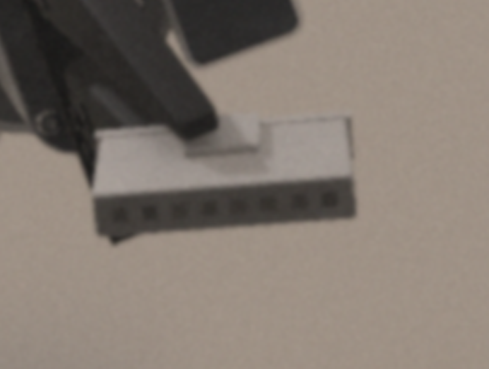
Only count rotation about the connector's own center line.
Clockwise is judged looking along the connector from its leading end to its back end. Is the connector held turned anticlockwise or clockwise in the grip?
Clockwise
